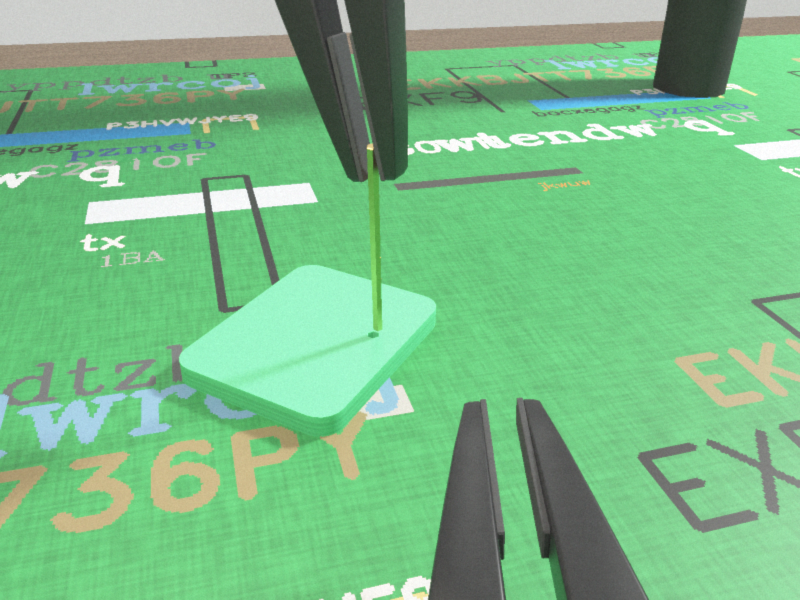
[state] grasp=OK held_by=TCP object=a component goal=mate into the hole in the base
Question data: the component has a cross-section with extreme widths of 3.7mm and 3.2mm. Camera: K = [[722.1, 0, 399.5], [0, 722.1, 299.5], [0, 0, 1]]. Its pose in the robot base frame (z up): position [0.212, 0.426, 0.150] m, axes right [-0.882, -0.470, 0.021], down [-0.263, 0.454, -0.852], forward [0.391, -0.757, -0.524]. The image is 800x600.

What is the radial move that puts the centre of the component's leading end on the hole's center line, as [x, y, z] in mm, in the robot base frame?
[1.5, 0.7, 0.0]
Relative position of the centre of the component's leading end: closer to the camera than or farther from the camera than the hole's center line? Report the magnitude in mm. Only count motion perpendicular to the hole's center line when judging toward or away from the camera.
Closer, 0.1 mm
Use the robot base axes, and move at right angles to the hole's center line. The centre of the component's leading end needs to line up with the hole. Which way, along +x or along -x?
+x
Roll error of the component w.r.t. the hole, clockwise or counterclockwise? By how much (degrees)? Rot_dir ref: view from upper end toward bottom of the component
Can't tell exactly from this view: probably between 24° clockwise and 16° counterclockwise. A closer look or another angle would help.
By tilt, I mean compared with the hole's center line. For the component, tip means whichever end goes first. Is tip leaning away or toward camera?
away
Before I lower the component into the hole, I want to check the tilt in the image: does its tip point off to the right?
Yes
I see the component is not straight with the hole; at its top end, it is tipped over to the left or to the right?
It is tipped to the left.
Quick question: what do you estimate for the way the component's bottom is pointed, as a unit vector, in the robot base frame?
[0.05, -0.14, -0.99]
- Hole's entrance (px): (373, 334)
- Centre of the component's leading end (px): (377, 328)
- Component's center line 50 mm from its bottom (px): (374, 206)
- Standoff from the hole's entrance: 2.7 mm
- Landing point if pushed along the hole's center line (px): (377, 334)
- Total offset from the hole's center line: 1.6 mm
